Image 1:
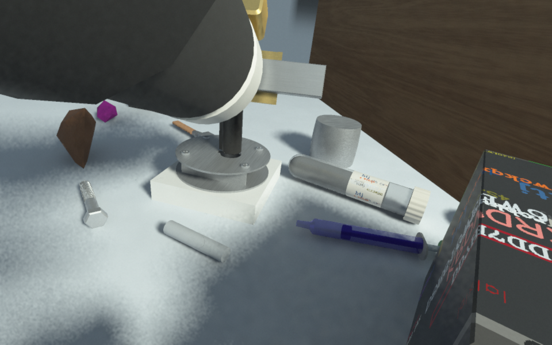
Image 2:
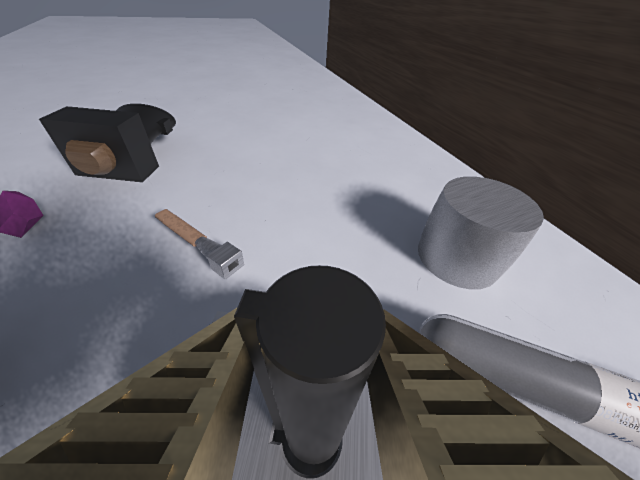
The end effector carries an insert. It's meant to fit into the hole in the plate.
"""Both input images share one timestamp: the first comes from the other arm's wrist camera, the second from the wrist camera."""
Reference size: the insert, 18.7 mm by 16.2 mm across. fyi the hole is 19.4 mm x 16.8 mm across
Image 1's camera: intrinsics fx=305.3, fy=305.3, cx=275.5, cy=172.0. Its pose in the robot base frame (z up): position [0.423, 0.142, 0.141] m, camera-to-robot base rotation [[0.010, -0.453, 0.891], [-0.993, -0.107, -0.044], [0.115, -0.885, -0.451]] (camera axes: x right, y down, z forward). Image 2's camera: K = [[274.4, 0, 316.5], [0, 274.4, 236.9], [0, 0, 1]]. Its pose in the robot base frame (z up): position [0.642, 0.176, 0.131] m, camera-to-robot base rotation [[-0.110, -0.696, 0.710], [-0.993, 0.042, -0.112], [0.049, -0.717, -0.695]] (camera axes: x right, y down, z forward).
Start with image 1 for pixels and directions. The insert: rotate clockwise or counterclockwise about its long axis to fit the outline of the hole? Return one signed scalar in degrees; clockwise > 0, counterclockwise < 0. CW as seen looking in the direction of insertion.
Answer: -2
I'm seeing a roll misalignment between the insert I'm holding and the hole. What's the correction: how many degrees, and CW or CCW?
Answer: 2° CCW
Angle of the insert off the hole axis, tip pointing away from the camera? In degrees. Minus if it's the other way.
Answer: 0
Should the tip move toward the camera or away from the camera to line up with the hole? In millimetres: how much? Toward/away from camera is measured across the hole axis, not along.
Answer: Toward, 1.5 mm
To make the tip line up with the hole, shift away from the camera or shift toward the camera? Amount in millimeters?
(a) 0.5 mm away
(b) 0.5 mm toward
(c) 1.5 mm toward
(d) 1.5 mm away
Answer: c
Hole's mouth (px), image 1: (230, 153)
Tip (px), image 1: (231, 150)
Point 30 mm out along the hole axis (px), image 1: (232, 119)
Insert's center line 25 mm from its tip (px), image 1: (232, 122)
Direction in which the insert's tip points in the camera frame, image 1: [-0.09, 0.89, 0.46]
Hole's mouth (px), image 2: (311, 436)
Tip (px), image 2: (313, 428)
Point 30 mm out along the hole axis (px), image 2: (315, 406)
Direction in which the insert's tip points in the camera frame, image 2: [-0.02, 0.71, 0.70]
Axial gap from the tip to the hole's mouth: 1.9 mm
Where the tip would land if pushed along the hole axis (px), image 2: (313, 429)
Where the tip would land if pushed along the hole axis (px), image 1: (231, 152)
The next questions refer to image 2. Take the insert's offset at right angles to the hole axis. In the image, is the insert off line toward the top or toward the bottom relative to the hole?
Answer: Toward the top
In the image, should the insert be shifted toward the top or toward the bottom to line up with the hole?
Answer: Toward the bottom
